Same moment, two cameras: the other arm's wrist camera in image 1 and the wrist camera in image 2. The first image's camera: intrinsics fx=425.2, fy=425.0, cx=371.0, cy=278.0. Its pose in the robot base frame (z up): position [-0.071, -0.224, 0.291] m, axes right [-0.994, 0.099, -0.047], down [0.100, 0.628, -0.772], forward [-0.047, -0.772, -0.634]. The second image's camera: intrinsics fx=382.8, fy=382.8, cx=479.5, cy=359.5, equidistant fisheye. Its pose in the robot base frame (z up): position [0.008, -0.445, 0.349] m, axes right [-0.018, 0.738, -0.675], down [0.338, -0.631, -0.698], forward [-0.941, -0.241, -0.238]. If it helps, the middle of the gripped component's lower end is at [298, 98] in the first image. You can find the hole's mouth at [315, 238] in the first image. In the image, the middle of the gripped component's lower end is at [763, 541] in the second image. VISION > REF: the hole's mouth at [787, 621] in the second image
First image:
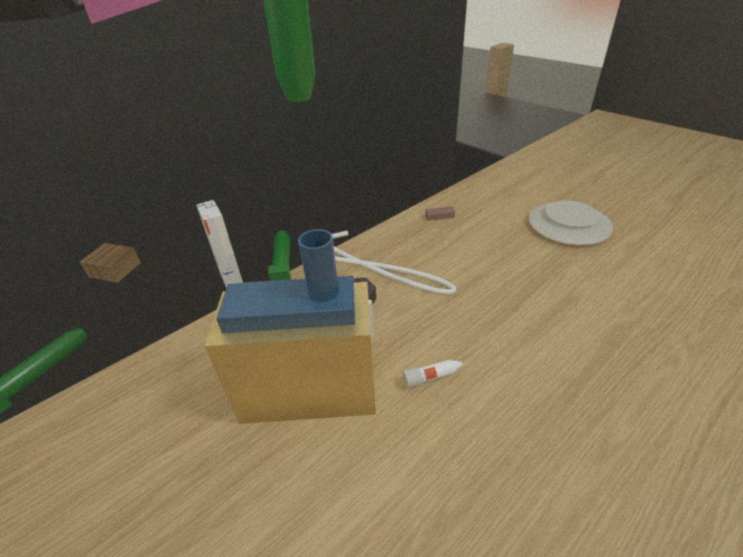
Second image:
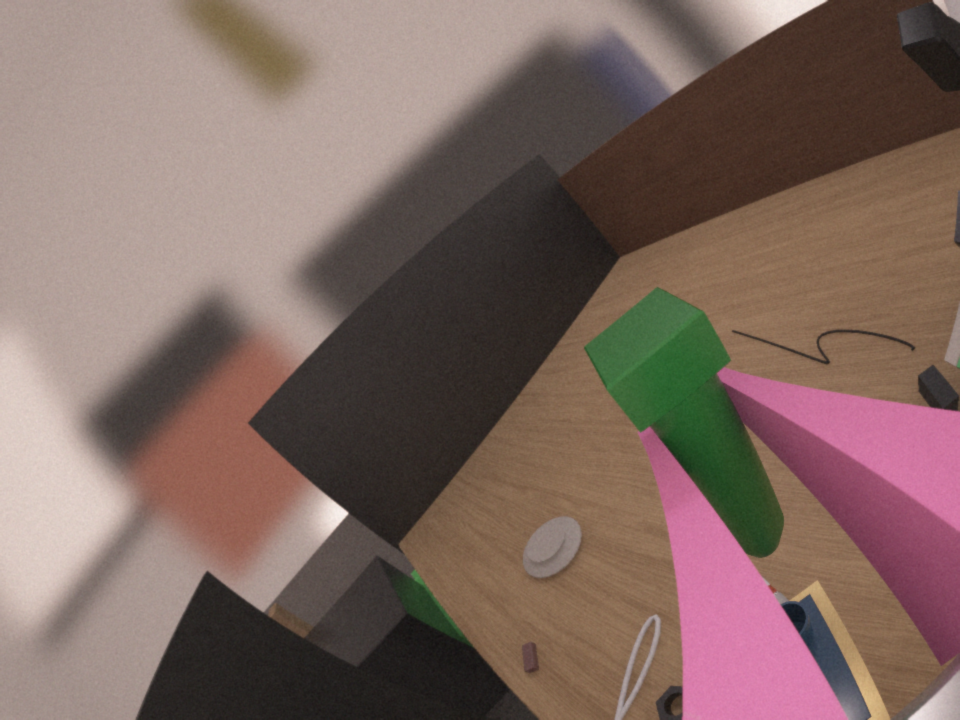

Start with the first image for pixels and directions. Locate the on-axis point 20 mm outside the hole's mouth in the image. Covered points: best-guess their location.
[310, 210]
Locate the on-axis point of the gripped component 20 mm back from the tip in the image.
[292, 51]
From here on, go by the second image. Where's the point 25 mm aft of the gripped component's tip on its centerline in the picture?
[744, 503]
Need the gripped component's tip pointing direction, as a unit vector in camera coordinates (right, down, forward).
[0.67, 0.70, 0.22]
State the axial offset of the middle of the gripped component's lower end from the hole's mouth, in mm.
83.3
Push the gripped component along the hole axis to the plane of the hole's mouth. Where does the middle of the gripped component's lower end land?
[794, 609]
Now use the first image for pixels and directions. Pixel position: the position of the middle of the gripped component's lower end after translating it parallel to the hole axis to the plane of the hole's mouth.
[320, 243]
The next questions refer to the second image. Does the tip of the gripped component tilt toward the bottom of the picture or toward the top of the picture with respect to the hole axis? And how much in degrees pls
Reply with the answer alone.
1 degree down
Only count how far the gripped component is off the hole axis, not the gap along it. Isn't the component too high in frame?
Yes
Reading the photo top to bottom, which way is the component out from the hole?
Toward the top
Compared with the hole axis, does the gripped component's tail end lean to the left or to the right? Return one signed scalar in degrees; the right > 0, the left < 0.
0
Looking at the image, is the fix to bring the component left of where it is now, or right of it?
The fix is to bring it left.
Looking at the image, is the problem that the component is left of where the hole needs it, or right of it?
It's right of it.
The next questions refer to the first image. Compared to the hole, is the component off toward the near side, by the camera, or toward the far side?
Toward the near side, 5.7 mm.
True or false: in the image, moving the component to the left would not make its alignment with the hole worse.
True
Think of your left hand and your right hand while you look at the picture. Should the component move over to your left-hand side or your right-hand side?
It should move over to the left-hand side.
